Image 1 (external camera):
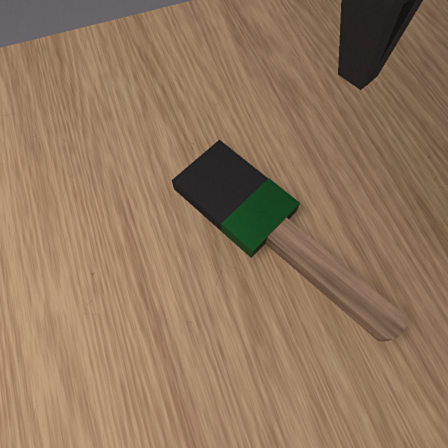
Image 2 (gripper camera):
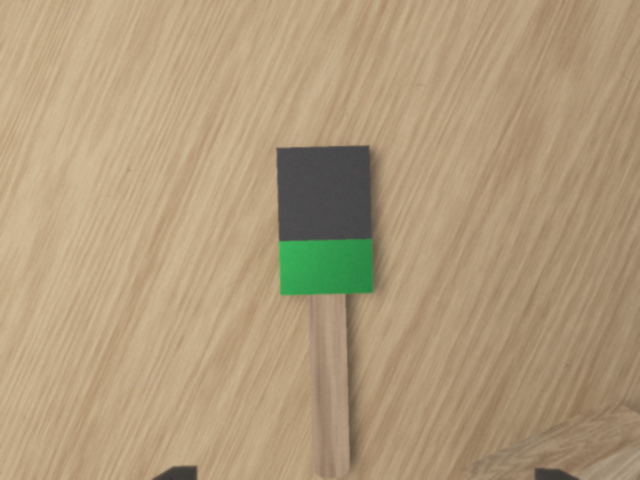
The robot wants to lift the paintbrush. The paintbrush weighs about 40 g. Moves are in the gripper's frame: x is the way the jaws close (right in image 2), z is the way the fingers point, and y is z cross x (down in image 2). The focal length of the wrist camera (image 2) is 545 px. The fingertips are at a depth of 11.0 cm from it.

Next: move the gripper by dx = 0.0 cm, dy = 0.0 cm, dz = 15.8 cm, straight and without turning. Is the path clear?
Yes
